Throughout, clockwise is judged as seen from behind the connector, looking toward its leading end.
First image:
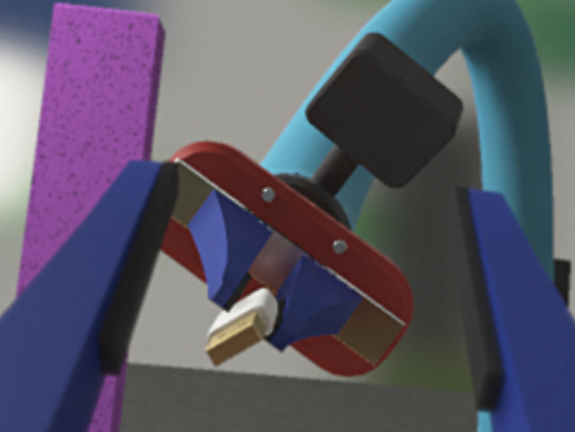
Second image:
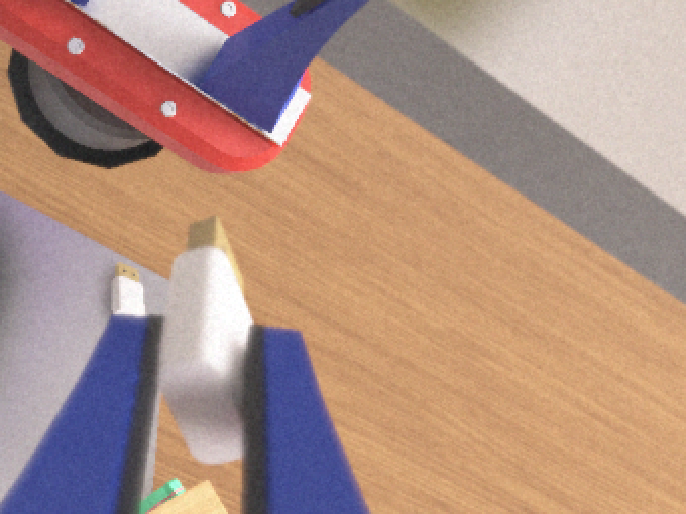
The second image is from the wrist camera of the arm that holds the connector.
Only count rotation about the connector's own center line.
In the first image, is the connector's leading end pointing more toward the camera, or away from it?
toward
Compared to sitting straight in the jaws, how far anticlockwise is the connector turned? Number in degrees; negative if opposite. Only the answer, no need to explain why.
+24
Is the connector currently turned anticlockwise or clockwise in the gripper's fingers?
anticlockwise
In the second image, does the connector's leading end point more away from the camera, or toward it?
away
